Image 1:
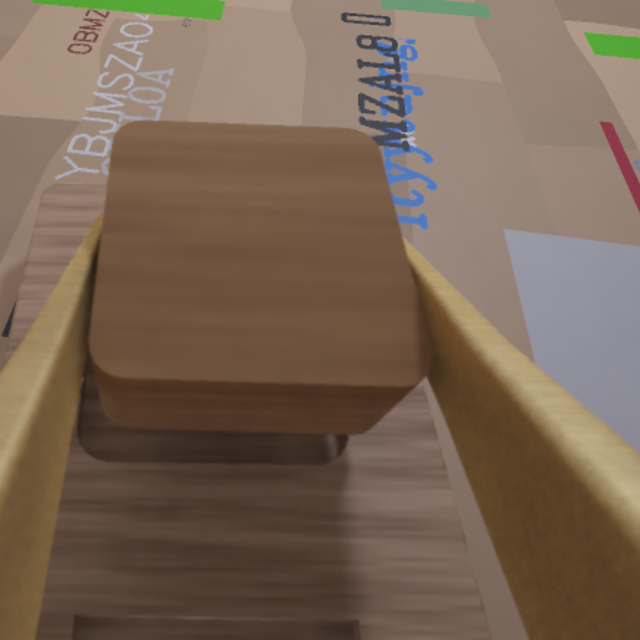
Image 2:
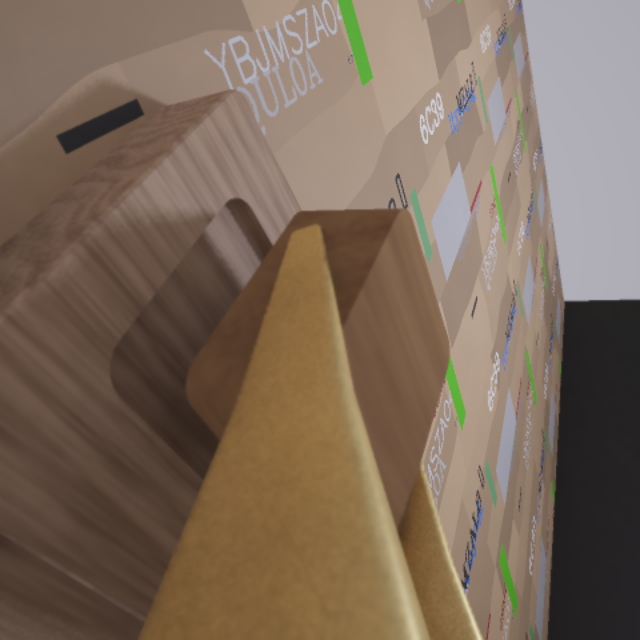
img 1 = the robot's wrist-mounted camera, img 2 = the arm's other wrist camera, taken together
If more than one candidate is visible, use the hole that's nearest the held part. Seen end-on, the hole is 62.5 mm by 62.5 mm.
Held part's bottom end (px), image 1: [236, 301]
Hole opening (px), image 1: [210, 335]
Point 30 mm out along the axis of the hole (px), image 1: [214, 268]
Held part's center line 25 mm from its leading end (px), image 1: [250, 244]
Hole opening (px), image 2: [240, 347]
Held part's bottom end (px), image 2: [297, 359]
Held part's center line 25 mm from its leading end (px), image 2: [383, 370]
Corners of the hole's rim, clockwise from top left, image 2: [238, 186], [323, 333], [242, 519], [94, 372]
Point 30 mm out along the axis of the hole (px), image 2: [338, 349]
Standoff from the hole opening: 15 mm
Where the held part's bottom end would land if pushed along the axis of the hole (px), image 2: [251, 357]
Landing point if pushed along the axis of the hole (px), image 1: [232, 331]
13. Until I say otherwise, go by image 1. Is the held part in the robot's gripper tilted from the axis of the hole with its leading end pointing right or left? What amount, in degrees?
Left, 3°
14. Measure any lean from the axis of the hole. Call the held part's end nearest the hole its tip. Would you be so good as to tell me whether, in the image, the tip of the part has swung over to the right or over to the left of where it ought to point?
It has swung 3° over to the left.
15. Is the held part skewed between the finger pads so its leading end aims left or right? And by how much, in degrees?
Left, 3°
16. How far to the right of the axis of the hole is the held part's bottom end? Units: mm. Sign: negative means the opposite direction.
6
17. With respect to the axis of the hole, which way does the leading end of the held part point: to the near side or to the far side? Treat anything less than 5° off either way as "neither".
neither
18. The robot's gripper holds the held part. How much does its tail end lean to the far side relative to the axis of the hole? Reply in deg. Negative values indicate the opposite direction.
-4
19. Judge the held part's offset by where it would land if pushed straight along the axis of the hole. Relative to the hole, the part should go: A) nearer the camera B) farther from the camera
A
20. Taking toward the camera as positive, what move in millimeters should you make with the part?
2 mm
